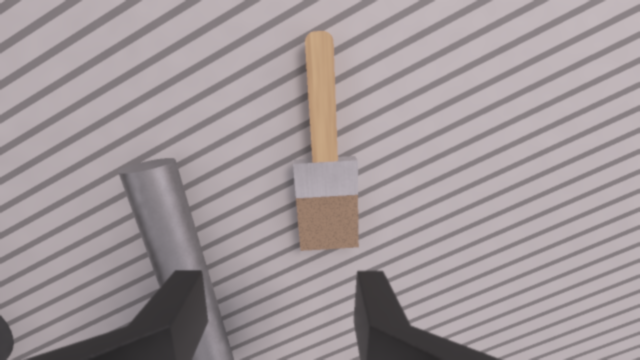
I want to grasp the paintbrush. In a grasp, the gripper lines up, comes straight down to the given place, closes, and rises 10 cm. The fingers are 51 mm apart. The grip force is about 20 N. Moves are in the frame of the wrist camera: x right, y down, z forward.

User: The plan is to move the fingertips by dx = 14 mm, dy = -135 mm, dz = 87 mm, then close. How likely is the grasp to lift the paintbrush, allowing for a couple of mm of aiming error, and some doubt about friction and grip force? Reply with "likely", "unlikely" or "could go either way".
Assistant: likely

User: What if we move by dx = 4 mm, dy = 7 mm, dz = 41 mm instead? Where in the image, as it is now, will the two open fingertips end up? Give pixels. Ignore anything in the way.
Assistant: [246, 277] and [352, 278]

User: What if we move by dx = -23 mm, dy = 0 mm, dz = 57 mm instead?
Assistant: [202, 255] and [299, 255]
